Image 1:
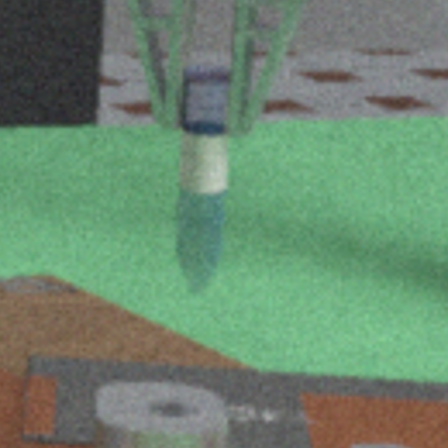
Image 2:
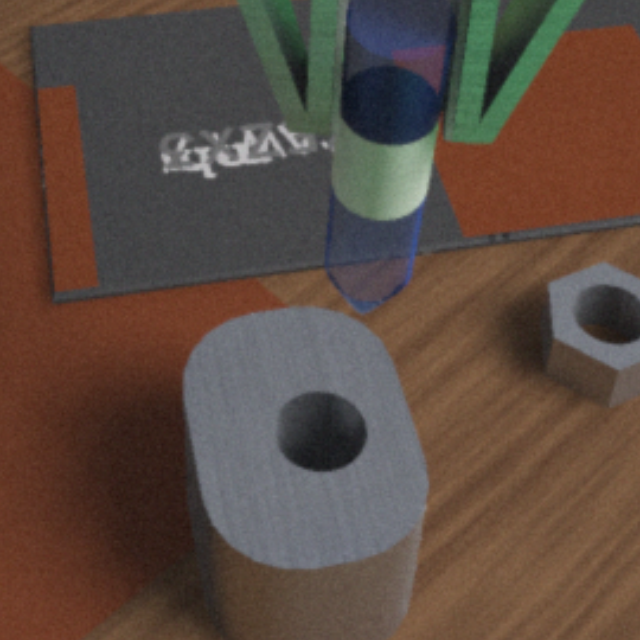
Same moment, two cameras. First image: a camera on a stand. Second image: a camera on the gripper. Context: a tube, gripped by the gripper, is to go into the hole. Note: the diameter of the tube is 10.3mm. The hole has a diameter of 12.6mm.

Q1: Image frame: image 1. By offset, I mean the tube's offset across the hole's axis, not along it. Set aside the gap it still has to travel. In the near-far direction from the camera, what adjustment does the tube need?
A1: Move it farther from the camera.

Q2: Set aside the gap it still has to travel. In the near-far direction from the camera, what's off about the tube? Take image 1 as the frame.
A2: It's too near the camera.

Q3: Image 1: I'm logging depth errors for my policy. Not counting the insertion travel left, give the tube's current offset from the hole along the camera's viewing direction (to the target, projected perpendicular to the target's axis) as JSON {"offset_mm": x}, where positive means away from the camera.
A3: {"offset_mm": -2.2}

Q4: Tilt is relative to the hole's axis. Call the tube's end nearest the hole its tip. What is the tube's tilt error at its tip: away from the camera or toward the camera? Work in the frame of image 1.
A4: The tip is off by 9° away from the camera.

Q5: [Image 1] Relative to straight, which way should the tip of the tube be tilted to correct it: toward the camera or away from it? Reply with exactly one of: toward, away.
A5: toward

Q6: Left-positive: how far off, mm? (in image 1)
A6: -3.6 mm
